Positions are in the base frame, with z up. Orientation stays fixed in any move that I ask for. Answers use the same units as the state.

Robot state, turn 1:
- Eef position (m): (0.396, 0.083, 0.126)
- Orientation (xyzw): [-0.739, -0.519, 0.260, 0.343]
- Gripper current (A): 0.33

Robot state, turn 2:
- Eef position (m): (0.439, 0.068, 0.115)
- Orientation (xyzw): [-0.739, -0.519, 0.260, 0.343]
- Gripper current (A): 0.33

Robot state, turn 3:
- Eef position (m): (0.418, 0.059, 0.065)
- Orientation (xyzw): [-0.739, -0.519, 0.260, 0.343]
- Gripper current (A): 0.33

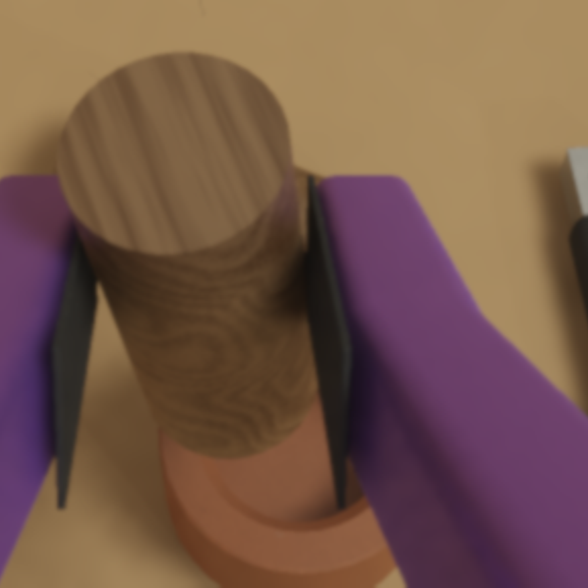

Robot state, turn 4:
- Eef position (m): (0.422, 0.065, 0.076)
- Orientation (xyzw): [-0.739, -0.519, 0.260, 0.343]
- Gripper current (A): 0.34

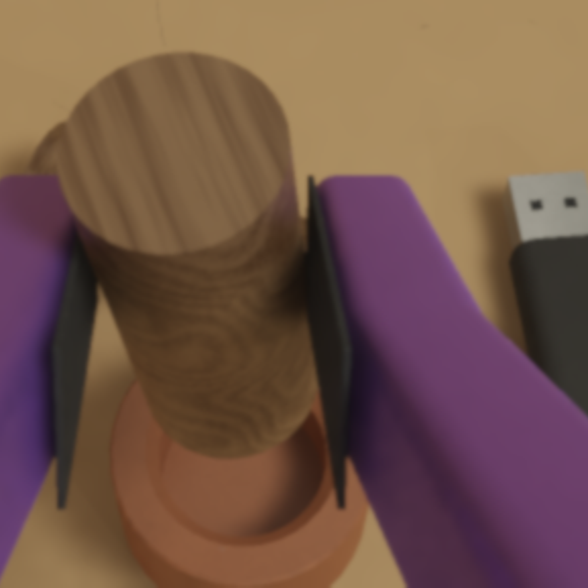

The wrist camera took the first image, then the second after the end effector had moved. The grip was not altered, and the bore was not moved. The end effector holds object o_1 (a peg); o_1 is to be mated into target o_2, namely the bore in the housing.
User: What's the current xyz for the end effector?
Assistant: (0.422, 0.065, 0.076)
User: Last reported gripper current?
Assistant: 0.34 A
